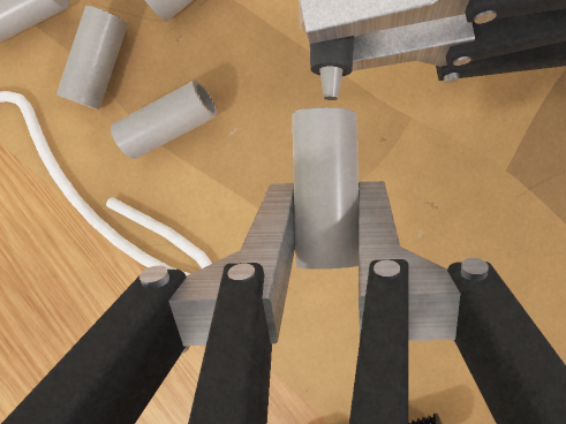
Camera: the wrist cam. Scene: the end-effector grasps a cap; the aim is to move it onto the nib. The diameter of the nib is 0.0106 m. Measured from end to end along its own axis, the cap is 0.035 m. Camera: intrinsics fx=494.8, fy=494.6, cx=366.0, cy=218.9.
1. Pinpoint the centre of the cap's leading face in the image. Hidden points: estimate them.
[324, 114]

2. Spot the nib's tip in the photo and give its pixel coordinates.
[330, 98]

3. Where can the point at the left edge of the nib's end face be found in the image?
[323, 98]

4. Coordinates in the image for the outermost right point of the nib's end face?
[337, 98]

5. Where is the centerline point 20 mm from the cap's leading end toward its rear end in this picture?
[326, 200]

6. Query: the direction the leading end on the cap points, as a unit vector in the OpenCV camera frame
[-0.02, -1.00, 0.00]

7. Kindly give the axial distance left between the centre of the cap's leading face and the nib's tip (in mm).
3

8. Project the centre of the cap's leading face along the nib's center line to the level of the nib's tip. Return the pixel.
[324, 99]

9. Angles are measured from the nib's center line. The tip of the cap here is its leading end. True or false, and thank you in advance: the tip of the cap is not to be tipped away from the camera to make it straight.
False

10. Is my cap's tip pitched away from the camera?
No.

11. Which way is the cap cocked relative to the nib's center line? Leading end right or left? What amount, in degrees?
3° left

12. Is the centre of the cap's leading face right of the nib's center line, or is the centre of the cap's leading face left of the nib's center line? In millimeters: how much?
1 mm left

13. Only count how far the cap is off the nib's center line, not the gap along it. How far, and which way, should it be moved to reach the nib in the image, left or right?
1 mm right

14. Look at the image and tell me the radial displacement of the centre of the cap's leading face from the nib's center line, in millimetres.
2
